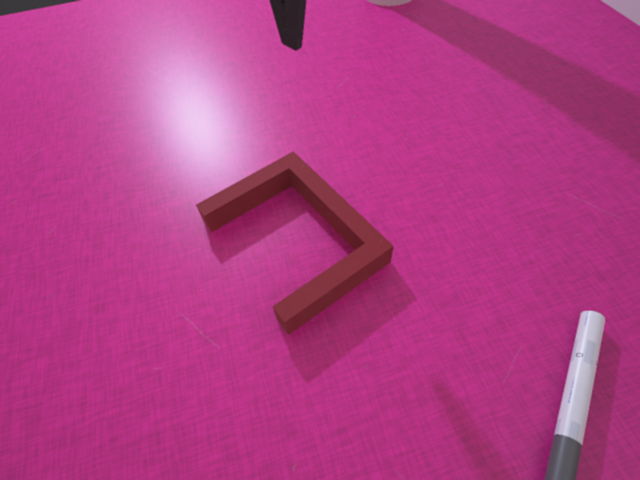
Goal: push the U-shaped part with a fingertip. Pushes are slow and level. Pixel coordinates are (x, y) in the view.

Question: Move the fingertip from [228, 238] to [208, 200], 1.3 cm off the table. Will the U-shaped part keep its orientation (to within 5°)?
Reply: No
